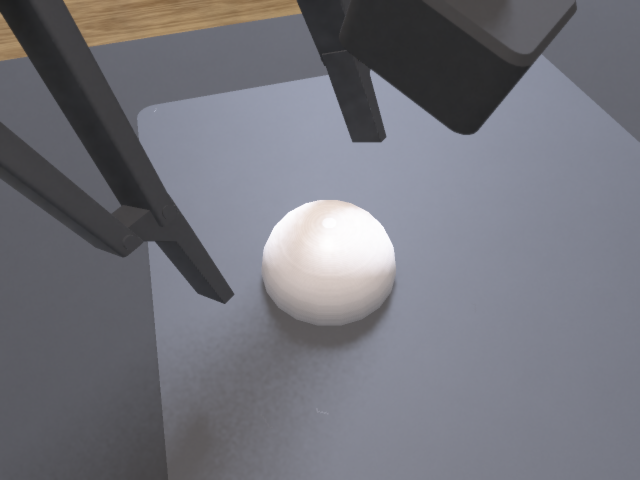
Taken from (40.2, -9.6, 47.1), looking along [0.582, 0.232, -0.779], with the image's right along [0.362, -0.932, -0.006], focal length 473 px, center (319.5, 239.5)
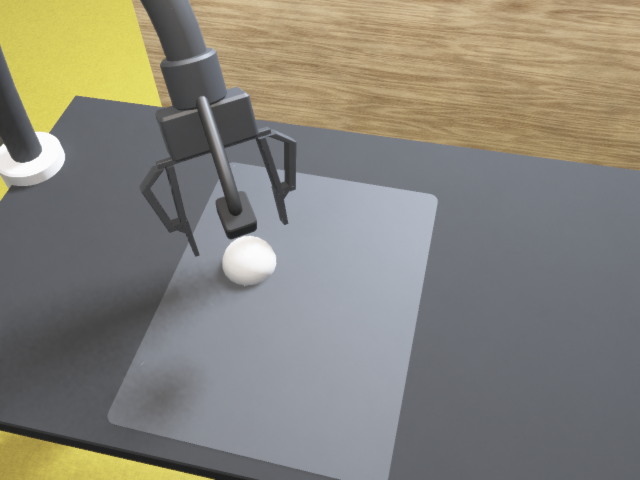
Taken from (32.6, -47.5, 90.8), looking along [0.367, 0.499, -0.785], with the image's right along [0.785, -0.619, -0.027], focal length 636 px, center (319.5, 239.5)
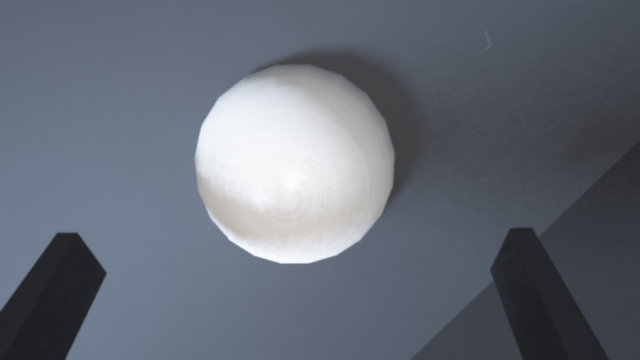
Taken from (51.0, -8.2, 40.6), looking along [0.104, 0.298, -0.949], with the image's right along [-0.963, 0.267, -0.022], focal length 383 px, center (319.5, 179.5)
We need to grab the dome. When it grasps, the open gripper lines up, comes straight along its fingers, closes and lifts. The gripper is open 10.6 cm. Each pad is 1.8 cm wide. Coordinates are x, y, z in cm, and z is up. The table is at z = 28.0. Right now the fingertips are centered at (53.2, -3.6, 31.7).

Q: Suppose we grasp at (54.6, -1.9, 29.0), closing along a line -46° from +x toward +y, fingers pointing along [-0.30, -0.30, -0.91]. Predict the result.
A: A finger catches its edge, and pushes it aside.
